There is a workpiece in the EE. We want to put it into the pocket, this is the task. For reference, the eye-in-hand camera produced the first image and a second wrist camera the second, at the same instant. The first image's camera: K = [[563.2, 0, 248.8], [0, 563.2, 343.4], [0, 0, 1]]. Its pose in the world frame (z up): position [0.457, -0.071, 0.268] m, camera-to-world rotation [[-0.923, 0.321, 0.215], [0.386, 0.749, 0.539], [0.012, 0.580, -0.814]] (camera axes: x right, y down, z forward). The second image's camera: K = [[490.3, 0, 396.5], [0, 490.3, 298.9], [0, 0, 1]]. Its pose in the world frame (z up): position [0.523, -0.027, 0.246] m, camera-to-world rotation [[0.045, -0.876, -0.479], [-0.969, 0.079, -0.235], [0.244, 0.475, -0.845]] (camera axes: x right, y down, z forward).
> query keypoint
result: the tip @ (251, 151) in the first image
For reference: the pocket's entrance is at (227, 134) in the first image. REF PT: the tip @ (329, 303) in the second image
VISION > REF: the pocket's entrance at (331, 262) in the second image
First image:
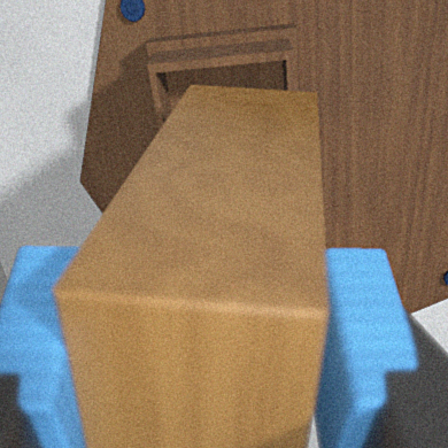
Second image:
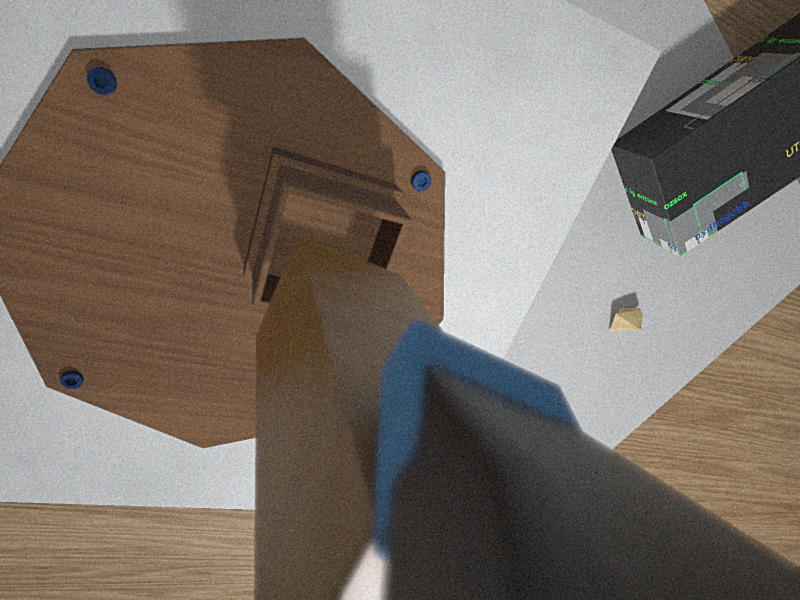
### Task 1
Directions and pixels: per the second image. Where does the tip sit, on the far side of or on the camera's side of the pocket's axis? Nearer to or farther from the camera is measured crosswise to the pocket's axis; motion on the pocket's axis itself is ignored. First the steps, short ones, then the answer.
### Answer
The second image: tip at (329, 303), pocket at (331, 262)
The first image: tip at (251, 151), pocket at (227, 134)
Let g be the gap along the axis, d the offset away from the second image's camera, and s the offset to the right in the second image
s ≈ -3.2 mm
In the second image it looks 8.6 mm out along the axis: 0.43 g + 0.9 d + 0.03 s = 8.6
In the first image it looks 2.9 mm out along the axis: 0.26 g - 0.64 d - 0.73 s = 2.9
Solving: g = 11.9 mm, d = 4.0 mm
So: Far side
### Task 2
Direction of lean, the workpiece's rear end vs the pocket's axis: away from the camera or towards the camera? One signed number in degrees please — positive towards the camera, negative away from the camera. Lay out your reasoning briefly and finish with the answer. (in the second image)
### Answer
Tip at (329, 303)
30 mm back along its center line: (351, 373)
If it were straight, that would be at (351, 387)
The difference has a component of 13.2 px towards the camera
At about 4.56 px/mm, that's 13.2 / 4.56 = 2.9 mm
Its rear end leans asin(2.9 / 30) = 6° that way, so its tip points away from the camera
So: 6
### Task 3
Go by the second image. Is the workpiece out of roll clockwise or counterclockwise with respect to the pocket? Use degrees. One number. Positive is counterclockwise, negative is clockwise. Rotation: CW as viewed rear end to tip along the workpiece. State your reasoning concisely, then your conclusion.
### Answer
Across its tip, its midline runs from (278, 286) to (375, 319)
Matched to the pocket, that would run from (276, 293) to (377, 313)
So it's rolled about 7° clockwise
So: -7
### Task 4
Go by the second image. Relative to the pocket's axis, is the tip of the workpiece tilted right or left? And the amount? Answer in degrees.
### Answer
2° left
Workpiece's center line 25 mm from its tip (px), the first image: (239, 199)
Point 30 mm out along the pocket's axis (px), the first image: (224, 180)
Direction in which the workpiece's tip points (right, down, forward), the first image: [0.08, -0.61, 0.79]
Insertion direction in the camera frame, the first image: [-0.01, -0.58, 0.81]
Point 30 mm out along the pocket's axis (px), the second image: (352, 327)
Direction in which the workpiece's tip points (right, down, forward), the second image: [-0.25, -0.38, 0.89]
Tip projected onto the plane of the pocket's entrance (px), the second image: (322, 280)
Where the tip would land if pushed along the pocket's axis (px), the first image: (250, 135)
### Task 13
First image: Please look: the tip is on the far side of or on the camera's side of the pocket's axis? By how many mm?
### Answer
0.1 mm to the far side
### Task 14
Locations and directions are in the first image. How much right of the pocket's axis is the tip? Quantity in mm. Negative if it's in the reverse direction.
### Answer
5.1
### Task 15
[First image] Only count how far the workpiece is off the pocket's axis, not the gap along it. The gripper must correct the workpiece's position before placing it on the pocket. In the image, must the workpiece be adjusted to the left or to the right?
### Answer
To the left
